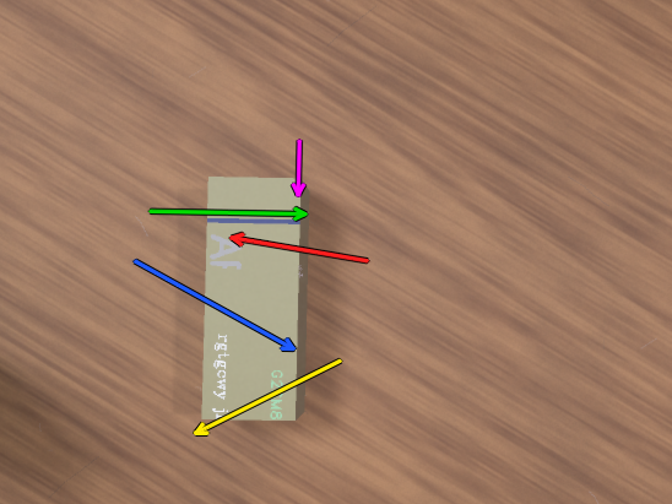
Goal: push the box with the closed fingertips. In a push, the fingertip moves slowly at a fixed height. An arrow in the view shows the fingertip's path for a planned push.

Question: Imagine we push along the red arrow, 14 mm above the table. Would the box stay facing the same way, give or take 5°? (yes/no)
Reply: no
